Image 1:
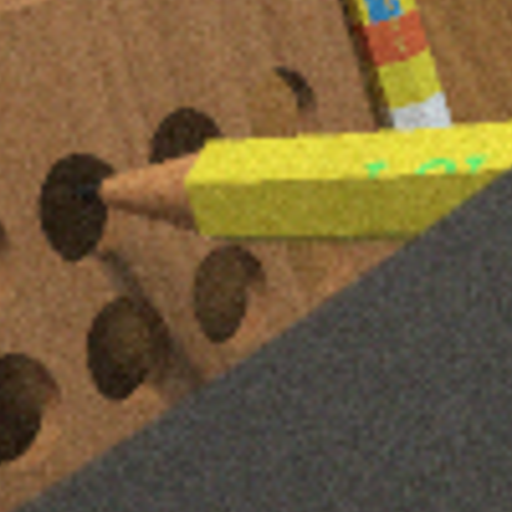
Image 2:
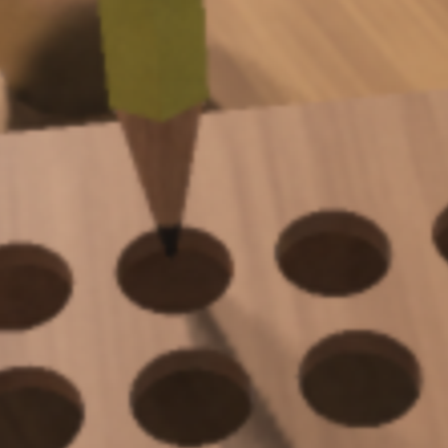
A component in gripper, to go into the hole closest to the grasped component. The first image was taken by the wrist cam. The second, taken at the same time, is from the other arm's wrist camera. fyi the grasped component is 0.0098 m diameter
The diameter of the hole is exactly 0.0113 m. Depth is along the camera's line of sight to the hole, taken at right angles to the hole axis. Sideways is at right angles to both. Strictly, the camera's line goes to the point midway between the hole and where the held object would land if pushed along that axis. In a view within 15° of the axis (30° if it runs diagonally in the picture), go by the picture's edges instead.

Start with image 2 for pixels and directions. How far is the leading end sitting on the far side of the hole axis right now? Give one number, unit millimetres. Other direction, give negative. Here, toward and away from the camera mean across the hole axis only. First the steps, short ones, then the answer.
Image 2: leading end at [171, 254], hole at [174, 269]
Image 1: leading end at [78, 192], hole at [84, 209]
Let g be the gap along the axis, d the offset away from image 2's camera, and s the offset to the right in image 2
s ≈ -0.2 mm
In image 2 it looks 1.5 mm out along the axis: 0.67 g + 0.74 d = 1.5
In image 1 it looks -0.5 mm out along the axis: 0.64 g - 0.26 d + 0.73 s = -0.5
Solving: g = 0.2 mm, d = 1.8 mm
Answer: +1.8

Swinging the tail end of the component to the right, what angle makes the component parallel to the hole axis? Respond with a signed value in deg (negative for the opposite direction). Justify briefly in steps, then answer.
Leading end at [171, 254]
20 mm back along its center line: [157, 89]
If it were straight, that would be at [159, 94]
The difference has a component of 1.1 px to the left
At about 11.63 px/mm, that's 1.1 / 11.63 = 0.1 mm
Its tail end leans asin(0.1 / 20) = 0° that way
Answer: 0
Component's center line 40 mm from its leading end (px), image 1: [390, 188]
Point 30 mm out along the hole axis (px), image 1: [310, 220]
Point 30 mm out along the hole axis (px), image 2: [156, 16]
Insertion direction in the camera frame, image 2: [0.02, 0.59, 0.81]
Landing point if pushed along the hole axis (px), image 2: [171, 255]
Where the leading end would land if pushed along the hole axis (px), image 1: [77, 192]

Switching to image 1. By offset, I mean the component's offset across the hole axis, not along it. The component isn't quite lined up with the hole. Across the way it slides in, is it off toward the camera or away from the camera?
toward

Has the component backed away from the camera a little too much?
No
